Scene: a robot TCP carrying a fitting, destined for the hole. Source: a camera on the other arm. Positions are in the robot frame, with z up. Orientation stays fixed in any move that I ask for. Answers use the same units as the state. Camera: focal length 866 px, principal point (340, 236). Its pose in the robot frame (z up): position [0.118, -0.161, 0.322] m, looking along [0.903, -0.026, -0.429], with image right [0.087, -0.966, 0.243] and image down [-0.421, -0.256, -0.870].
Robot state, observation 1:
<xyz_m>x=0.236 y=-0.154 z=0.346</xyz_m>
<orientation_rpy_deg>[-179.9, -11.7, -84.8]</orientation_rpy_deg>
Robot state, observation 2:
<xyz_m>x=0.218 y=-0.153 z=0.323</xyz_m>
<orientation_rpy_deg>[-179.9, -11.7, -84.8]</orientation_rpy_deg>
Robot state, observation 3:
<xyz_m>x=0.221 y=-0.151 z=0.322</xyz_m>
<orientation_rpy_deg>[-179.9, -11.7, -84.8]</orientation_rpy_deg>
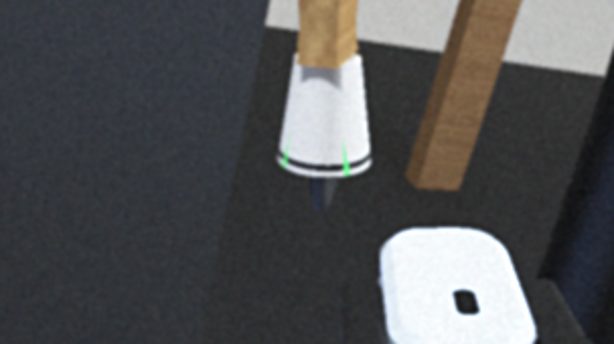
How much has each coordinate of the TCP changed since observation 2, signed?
x=0.003 y=0.002 z=-0.001
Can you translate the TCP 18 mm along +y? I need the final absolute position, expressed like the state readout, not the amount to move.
x=0.221 y=-0.133 z=0.322
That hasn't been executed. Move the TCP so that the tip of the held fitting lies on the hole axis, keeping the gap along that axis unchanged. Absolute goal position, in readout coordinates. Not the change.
x=0.211 y=-0.169 z=0.326
